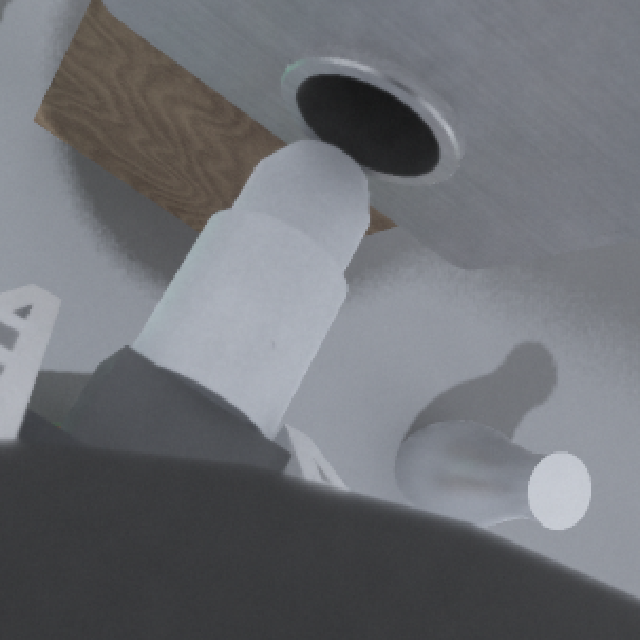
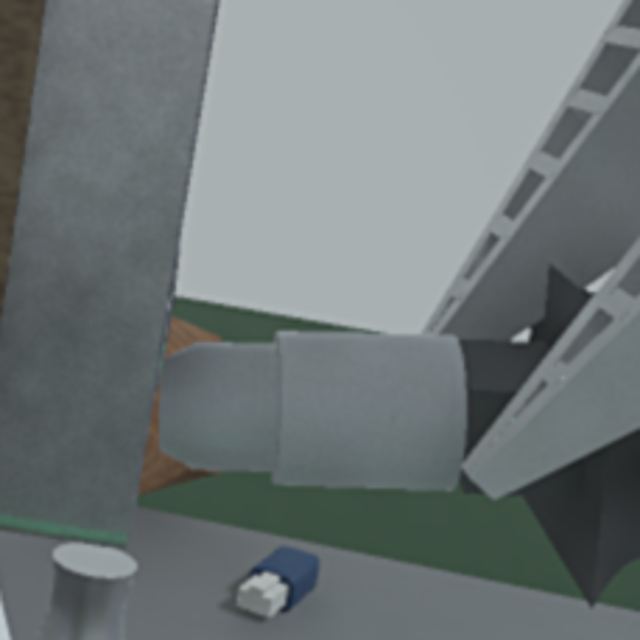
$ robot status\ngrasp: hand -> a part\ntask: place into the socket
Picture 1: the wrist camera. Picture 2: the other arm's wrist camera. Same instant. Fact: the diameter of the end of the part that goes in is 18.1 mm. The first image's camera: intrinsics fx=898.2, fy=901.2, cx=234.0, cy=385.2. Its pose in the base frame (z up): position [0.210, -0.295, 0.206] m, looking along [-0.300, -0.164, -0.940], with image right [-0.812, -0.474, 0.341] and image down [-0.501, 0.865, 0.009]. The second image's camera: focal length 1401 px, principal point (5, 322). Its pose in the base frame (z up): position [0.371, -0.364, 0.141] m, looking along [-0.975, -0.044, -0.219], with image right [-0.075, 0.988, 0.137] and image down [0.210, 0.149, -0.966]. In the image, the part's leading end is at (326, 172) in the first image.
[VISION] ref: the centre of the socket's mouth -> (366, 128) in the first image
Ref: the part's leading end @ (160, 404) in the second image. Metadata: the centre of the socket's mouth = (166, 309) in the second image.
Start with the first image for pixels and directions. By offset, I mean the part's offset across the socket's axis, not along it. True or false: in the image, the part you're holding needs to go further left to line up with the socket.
False
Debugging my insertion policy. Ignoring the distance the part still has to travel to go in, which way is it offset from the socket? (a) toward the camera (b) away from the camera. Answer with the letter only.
b
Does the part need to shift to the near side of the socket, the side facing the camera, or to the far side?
near
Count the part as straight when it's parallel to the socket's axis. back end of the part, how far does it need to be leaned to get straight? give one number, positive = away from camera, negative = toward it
+9°
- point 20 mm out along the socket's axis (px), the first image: (294, 259)
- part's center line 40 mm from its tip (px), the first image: (194, 404)
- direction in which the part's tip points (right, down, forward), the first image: [0.46, -0.83, 0.31]
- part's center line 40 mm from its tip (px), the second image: (447, 412)
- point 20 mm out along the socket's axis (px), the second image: (308, 330)
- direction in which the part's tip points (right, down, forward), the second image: [-0.99, -0.02, 0.13]
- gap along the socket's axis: 2 mm
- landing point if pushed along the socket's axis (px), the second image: (149, 402)
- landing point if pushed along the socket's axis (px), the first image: (331, 163)
